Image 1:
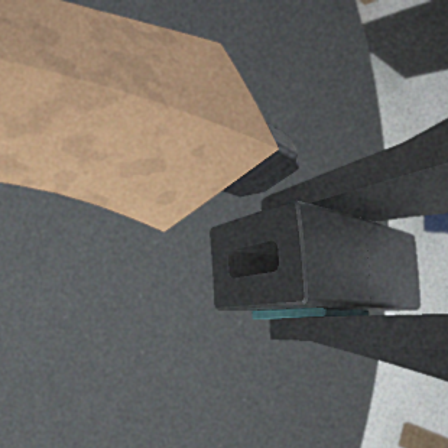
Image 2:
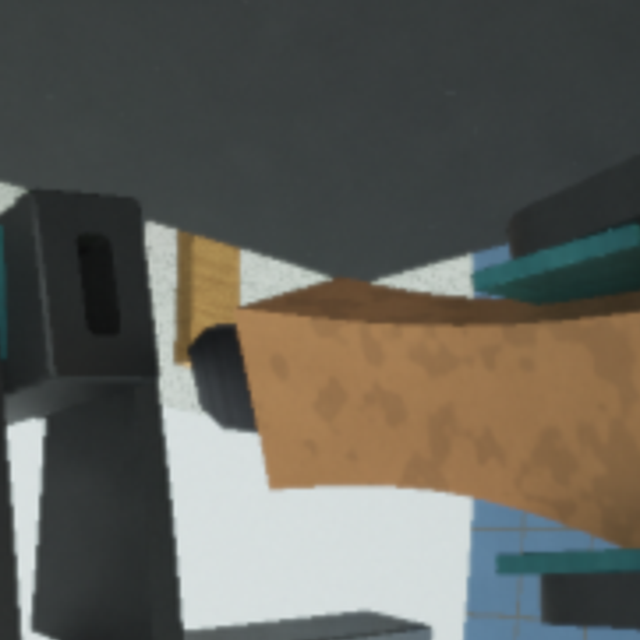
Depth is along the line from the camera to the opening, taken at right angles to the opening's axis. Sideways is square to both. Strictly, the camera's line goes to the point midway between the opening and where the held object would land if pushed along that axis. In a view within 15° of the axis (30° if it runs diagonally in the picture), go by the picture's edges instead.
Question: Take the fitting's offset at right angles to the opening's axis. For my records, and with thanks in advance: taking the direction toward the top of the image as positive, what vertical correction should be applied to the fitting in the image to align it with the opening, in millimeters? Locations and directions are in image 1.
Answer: -11.9 mm

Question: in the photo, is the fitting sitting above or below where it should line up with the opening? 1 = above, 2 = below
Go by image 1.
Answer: 1

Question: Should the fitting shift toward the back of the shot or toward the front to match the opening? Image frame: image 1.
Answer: Toward the back

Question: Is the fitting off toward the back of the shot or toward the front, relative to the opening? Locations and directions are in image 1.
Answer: Toward the front

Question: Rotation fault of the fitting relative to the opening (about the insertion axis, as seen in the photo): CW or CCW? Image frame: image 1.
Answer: CCW

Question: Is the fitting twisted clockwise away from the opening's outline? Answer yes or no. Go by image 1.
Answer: No

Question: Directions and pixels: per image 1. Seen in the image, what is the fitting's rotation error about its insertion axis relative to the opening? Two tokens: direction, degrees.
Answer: anticlockwise 16.1

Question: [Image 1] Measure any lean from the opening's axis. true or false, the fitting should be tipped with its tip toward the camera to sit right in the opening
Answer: true

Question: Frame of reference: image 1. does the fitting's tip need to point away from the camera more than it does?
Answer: no

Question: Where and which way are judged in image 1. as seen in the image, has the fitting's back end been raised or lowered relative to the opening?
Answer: it's been raised.
